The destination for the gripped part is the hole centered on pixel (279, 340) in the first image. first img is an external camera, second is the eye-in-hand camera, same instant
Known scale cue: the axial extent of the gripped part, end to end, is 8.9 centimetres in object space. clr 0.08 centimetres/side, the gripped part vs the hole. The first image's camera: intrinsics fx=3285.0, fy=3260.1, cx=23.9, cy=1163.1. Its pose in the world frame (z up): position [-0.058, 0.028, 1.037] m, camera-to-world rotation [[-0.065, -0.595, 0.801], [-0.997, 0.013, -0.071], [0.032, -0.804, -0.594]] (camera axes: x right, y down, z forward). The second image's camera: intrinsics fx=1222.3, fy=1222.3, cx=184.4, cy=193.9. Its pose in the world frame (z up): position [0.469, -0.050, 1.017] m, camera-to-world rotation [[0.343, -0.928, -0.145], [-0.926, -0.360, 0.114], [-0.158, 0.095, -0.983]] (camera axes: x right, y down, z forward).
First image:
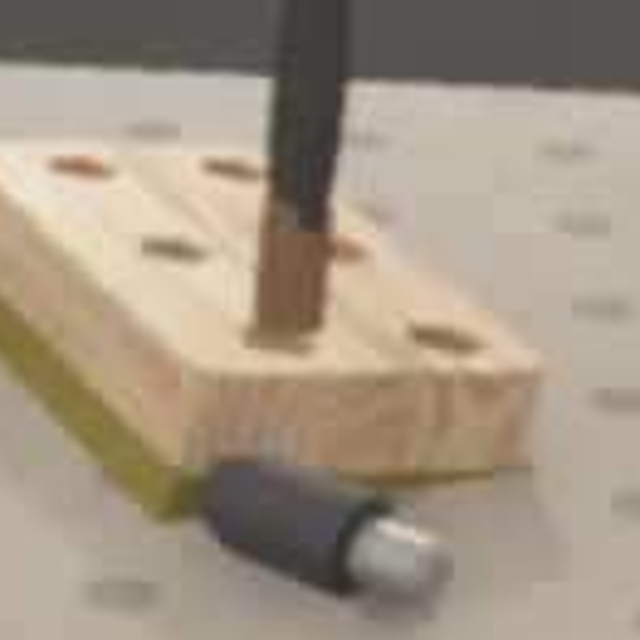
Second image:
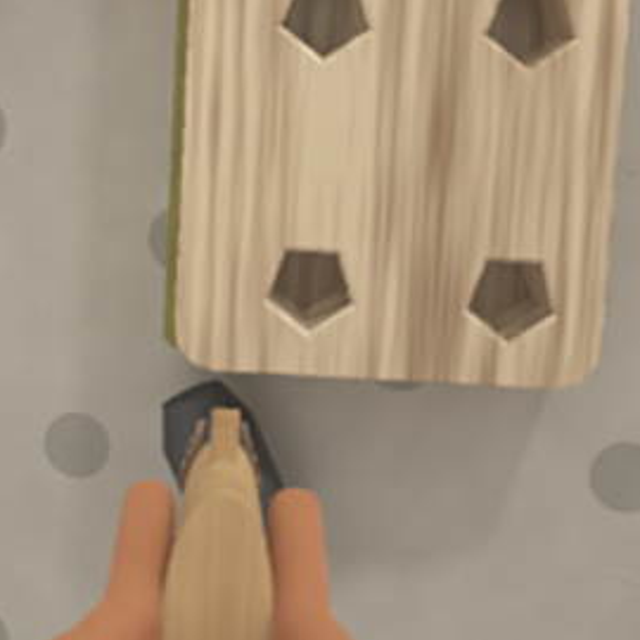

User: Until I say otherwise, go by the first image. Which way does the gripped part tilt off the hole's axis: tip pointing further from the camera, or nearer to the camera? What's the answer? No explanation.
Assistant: Nearer

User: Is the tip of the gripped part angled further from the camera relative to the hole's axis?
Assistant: No

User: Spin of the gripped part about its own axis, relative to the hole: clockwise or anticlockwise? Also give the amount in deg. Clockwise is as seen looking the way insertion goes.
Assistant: 0 degrees

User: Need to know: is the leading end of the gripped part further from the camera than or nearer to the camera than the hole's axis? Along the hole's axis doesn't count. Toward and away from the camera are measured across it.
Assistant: Nearer

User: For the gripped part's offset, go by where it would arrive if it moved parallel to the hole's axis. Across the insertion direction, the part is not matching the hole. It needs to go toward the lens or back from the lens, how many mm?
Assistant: Back from the lens, 26.3 mm.

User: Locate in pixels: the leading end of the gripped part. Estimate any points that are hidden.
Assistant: [284, 330]

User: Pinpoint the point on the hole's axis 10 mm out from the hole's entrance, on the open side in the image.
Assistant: [290, 279]

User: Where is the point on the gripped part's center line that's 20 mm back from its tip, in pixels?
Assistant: [298, 194]

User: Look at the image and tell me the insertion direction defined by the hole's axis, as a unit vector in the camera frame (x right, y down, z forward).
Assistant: [-0.14, 0.82, 0.56]

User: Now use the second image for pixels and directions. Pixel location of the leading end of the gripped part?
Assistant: [220, 454]

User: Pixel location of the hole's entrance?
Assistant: [310, 288]

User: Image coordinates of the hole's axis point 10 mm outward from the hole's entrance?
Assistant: [314, 300]

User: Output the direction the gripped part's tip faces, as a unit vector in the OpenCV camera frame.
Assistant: [0.03, 0.08, 1.00]

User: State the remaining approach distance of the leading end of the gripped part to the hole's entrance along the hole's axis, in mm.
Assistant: 10.7 mm

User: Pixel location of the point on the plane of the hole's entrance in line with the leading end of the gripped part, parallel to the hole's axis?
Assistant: [222, 433]

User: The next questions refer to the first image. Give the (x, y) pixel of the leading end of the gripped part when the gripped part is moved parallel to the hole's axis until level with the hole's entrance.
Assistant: [271, 397]
